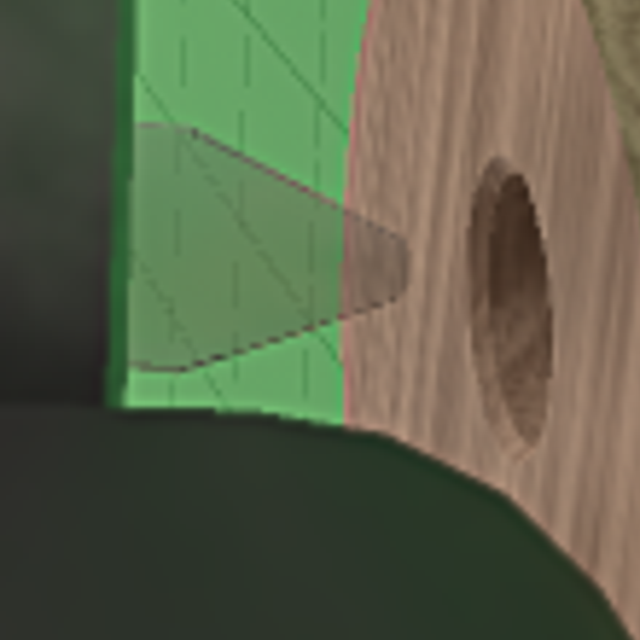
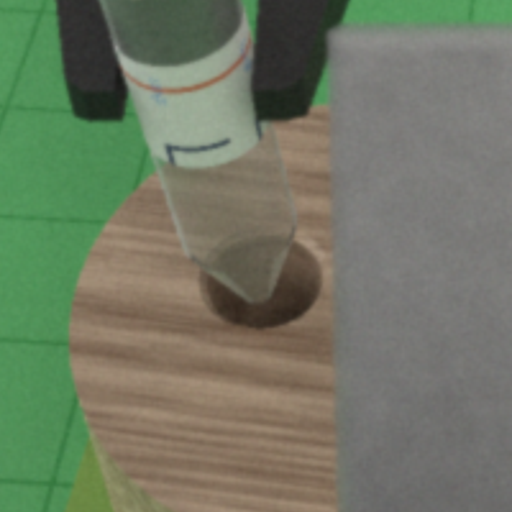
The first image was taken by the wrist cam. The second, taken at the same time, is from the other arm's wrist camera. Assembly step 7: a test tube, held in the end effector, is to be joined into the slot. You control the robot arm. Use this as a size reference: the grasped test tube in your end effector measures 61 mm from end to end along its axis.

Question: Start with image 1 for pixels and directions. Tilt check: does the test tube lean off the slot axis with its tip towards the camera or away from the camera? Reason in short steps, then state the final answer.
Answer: Tip at x=401, y=267
10 mm back along its center line: x=221, y=252
If it were straight, that would be at x=218, y=264
The difference has a component of 2.4 px towards the camera
At about 3.22 px/mm, that's 2.4 / 3.22 = 0.7 mm
Its back end leans asin(0.7 / 10) = 4° that way, so its tip points away from the camera
=> away
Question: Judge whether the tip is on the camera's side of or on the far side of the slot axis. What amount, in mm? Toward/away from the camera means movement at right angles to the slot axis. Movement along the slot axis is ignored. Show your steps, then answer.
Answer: Image 1: tip at x=401, y=267, slot at x=507, y=307
Image 2: tip at x=258, y=292, slot at x=264, y=276
Let g be the gap along the axis, d the offset away from image 1's camera, and s the offset downward in image 1
s ≈ -2.0 mm
In image 1 it looks 5.5 mm out along the axis: 0.96 g + 0.26 d = 5.5
In image 2 it looks -1.8 mm out along the axis: 0.6 g - 0.79 d + 0.15 s = -1.8
Solving: g = 4.3 mm, d = 5.2 mm
=> far side, 5.2 mm
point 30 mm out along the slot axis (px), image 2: x=239, y=115
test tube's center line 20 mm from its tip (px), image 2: x=225, y=181
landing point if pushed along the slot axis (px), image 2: x=261, y=313
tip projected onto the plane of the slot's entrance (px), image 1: x=479, y=269
